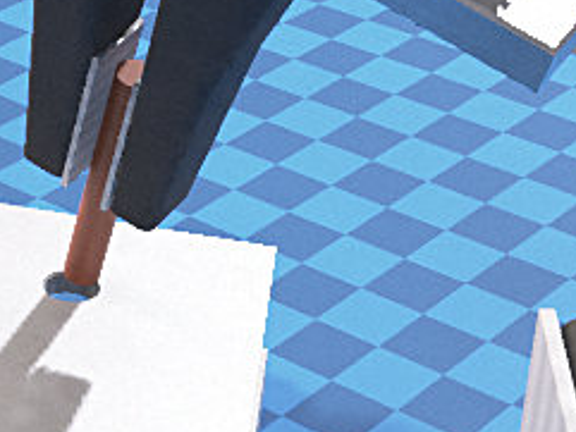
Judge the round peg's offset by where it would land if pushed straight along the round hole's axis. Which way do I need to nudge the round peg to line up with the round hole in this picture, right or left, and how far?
Left, 1.2 mm
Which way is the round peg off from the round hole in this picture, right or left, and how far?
Right, 1.2 mm
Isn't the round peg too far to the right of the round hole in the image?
Yes
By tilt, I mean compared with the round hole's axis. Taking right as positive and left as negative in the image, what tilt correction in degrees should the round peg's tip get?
6°
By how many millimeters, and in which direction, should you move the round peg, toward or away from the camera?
2.6 mm toward the camera
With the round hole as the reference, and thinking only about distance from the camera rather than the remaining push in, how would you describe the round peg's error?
Further from the camera than the target
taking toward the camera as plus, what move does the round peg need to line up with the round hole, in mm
+2.6 mm
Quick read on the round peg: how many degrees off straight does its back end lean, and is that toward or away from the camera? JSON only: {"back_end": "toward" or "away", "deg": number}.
{"back_end": "toward", "deg": 14}
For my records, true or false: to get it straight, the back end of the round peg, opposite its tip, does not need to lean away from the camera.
False
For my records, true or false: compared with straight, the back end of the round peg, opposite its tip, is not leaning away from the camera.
True
